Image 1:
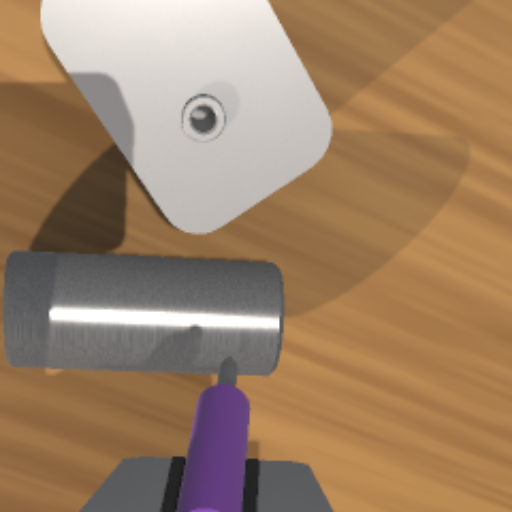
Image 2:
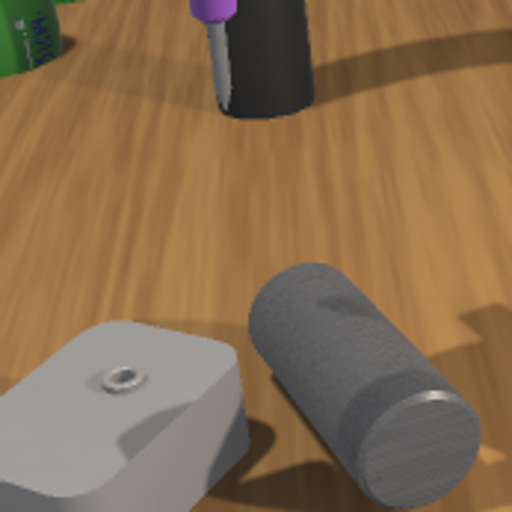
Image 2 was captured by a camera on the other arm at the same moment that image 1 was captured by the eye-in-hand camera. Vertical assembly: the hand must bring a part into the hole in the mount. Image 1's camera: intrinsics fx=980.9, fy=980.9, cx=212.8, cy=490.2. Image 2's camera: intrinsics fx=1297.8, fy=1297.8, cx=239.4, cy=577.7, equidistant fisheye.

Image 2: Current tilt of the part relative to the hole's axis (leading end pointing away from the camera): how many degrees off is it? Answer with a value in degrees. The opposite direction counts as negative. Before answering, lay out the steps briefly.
If it were straight, the part would be seen about 70° from end-on
It's seen about 61° from end-on
Its tail end leans 70 - 61 = 9° toward the camera, so its leading end points away from the camera
Answer: 9
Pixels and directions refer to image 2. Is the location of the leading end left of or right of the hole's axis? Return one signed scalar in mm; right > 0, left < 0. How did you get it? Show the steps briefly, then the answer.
Leading end at [225, 110], hole at [122, 375]
Gap along the axis ≈ 57.5 mm
Pushed straight in, it lands at [256, 327]
Its miss has a component of 139.8 px right
Scale that way ≈ 4.14 px/mm
Offset = 139.8 / 4.14 = 33.8 mm
Answer: 33.8
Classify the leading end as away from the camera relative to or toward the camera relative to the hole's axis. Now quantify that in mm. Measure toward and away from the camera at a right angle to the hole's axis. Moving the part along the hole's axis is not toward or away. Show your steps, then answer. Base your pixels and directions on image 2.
Image 2: leading end at [225, 110], hole at [122, 375]
Image 1: leading end at [230, 357], hole at [204, 119]
Let g be the gap along the axis, d the offset away from image 2's camera, and s the offset to the right in image 2
s ≈ 33.7 mm
In image 2 it looks 54.0 mm out along the axis: 0.86 g + 0.51 d - 0.03 s = 54.0
In image 1 it looks -11.8 mm across the axis (right is positive): 0.79 d - 0.62 s = -11.8
Solving: g = 57.1 mm, d = 11.5 mm
Answer: away, 11.5 mm
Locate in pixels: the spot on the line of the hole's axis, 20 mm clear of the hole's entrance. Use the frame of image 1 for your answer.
[210, 138]
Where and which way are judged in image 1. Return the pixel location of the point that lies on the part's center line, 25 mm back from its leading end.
[223, 408]
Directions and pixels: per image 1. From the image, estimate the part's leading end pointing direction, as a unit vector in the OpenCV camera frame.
[0.07, -0.50, 0.86]
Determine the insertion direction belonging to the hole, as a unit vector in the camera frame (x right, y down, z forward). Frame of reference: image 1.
[-0.08, -0.53, 0.85]
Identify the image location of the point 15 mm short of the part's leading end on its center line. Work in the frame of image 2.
[218, 51]
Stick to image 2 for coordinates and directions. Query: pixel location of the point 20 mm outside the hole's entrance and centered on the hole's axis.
[107, 302]
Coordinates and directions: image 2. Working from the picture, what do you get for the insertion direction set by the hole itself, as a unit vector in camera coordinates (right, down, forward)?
[0.12, 0.75, 0.65]
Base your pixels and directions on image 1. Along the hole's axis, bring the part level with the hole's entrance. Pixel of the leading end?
[208, 264]
